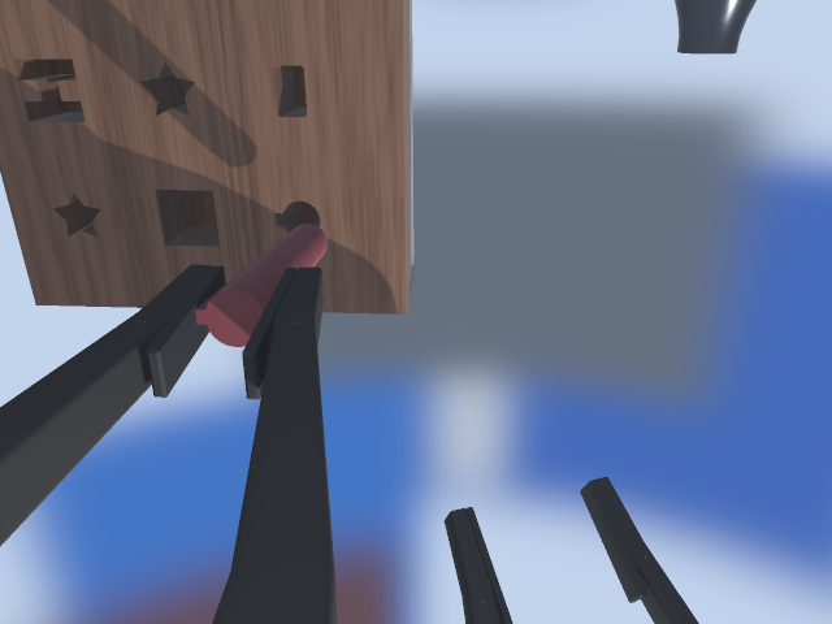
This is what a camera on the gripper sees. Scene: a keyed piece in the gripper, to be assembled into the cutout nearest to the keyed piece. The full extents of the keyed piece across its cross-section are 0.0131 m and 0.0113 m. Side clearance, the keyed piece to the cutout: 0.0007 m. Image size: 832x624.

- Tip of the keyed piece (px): (308, 242)
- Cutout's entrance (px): (300, 220)
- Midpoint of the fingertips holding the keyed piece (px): (257, 285)
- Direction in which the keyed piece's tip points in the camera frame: [0.03, -0.29, 0.96]
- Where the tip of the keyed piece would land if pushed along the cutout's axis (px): (322, 221)
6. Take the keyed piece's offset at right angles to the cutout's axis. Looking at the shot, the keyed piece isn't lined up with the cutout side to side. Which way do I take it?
Left
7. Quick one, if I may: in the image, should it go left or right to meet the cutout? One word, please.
left
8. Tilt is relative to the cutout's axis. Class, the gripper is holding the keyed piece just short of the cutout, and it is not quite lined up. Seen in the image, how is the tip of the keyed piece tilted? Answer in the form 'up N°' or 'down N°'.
down 7.5°
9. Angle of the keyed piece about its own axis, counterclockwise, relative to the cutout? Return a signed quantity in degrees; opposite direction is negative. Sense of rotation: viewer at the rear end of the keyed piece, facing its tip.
-1.4
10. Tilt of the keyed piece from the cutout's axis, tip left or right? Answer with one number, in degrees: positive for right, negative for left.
-2.3
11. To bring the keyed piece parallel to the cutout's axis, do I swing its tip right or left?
Right
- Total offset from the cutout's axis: 7.1 mm
